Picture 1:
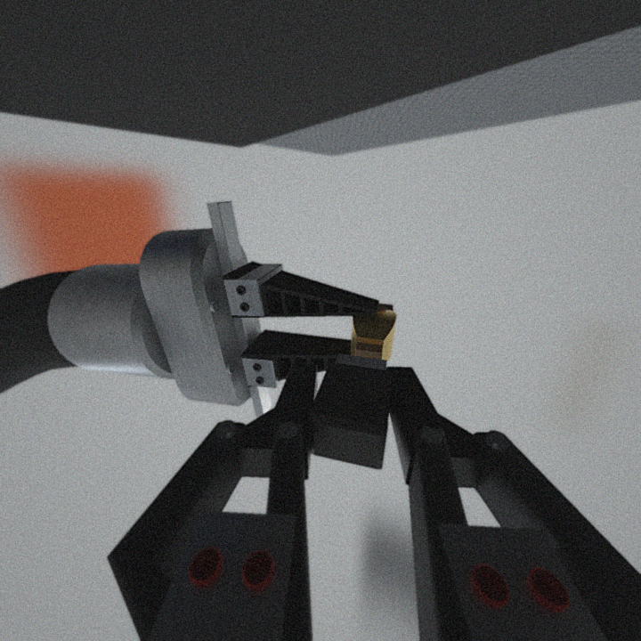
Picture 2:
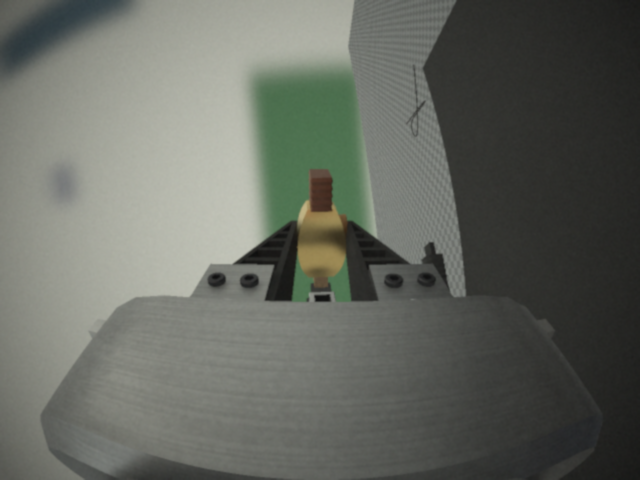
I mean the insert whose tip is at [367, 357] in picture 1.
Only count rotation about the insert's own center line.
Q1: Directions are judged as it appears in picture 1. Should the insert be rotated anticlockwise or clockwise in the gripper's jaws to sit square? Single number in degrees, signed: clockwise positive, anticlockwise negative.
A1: -4.8
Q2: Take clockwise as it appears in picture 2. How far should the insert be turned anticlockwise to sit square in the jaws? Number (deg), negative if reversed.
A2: -4.8
